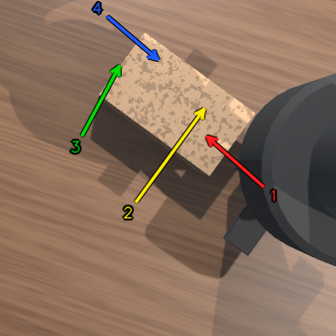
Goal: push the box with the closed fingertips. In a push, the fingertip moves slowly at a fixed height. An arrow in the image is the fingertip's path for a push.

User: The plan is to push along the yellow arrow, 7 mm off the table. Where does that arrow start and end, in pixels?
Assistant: From (136, 201) to (203, 109)

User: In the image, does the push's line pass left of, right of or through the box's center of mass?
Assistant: Right of it

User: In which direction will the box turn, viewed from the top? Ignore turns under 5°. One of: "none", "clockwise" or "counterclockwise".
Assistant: counterclockwise
